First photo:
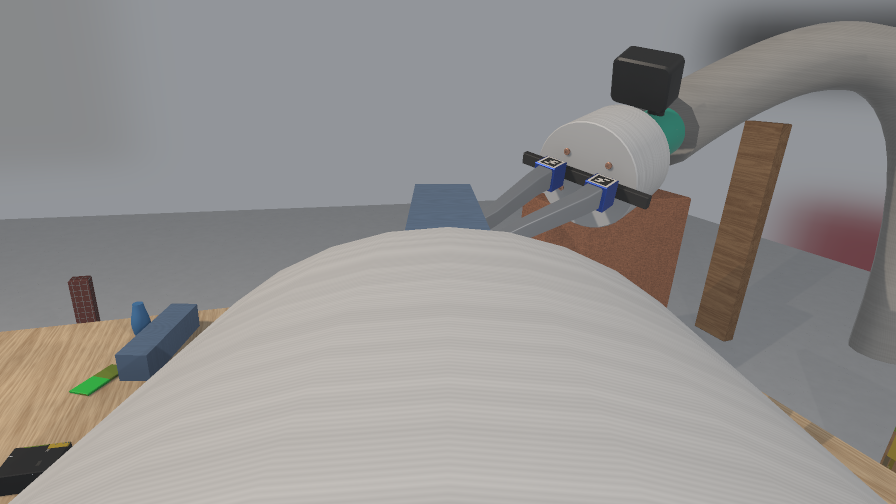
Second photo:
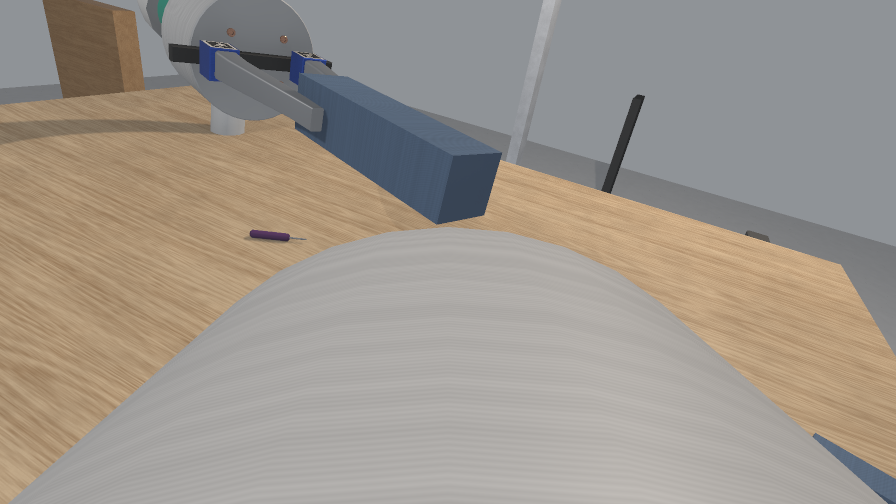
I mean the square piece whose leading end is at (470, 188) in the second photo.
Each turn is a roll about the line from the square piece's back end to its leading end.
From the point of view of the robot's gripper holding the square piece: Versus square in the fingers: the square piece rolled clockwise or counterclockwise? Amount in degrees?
0°

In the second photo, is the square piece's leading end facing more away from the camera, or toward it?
toward
